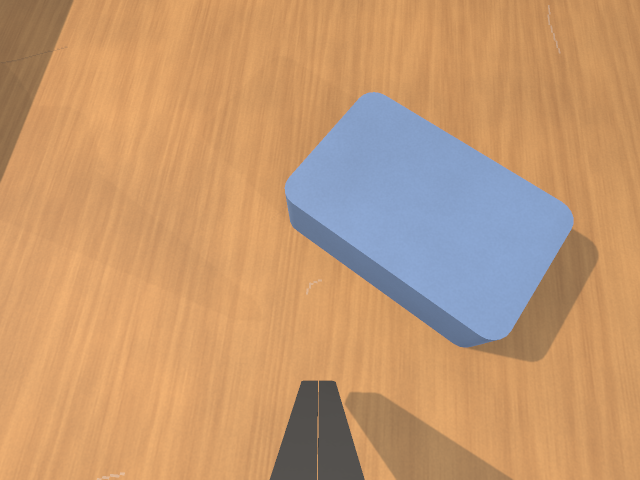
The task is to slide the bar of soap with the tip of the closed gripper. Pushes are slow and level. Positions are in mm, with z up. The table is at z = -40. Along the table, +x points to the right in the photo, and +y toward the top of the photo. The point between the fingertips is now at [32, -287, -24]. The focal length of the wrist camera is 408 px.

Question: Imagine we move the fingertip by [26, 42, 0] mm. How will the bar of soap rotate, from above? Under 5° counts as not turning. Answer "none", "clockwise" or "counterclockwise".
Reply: none

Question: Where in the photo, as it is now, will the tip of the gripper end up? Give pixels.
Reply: [398, 248]

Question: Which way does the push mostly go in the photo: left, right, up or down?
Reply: up

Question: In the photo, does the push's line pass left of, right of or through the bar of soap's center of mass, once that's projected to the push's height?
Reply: Through it

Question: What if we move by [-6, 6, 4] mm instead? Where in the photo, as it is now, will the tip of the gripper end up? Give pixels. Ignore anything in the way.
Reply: [297, 363]

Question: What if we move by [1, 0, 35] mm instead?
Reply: [324, 385]
